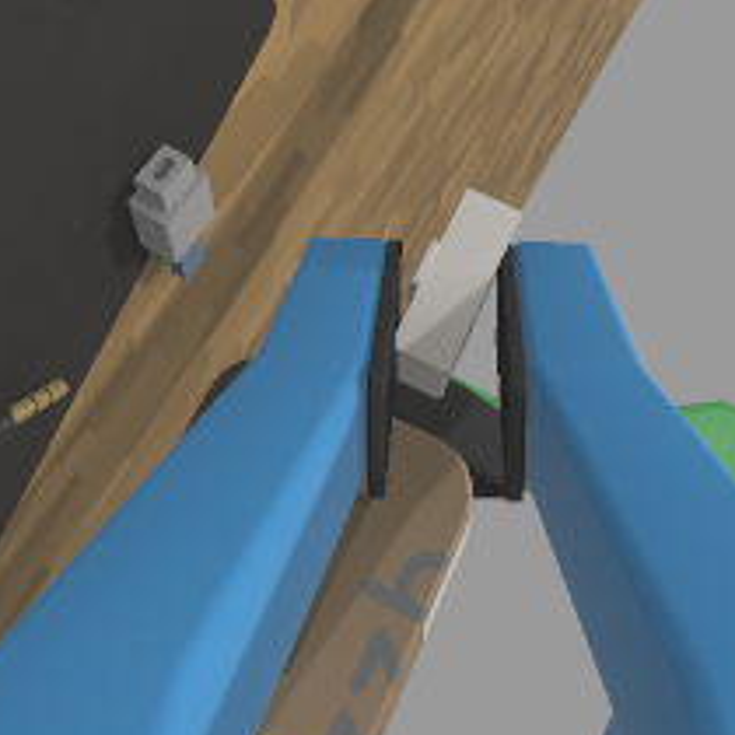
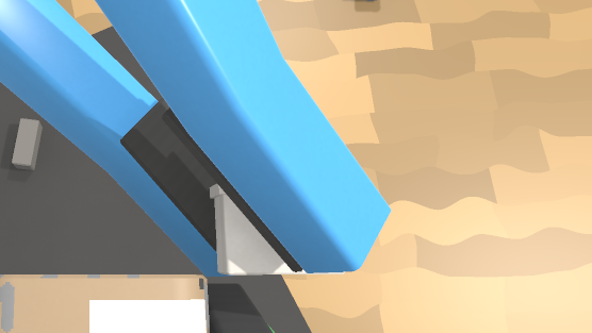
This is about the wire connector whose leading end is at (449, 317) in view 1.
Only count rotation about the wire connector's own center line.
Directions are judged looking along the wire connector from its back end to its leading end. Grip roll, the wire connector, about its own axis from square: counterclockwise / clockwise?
clockwise
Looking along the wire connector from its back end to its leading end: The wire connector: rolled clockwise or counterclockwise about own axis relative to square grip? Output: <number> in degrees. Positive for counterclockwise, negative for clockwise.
-24
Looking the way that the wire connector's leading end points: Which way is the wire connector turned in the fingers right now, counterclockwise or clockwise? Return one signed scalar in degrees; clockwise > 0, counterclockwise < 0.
24
